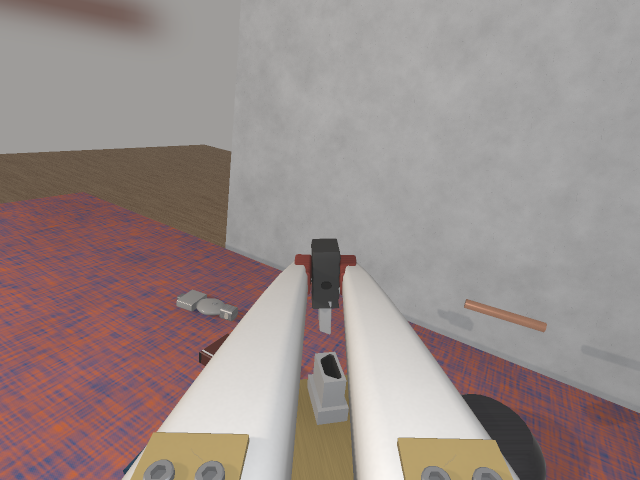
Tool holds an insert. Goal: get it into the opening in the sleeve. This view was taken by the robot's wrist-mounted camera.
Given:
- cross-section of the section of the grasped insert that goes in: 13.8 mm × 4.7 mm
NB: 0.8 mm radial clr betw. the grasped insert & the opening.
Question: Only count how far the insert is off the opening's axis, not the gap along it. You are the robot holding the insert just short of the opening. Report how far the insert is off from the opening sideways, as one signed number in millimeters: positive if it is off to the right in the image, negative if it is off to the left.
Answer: -4.3 mm
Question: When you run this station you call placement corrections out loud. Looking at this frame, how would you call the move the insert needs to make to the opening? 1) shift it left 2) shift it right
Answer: 2
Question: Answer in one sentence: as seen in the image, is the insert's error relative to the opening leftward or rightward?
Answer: Its error is leftward.
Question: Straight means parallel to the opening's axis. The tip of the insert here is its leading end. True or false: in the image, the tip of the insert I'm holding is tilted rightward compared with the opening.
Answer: True
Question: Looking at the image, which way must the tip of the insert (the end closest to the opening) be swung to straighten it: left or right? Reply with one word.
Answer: left
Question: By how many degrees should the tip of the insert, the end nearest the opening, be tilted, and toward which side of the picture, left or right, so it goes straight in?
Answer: 4° to the left
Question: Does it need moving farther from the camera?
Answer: No.
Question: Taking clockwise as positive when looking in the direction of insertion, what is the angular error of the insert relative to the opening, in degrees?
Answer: 9°
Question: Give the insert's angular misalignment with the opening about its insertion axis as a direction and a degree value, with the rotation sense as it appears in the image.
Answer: clockwise 9 deg
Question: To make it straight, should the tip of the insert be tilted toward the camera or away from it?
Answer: The tip should be tilted 2° toward the camera.
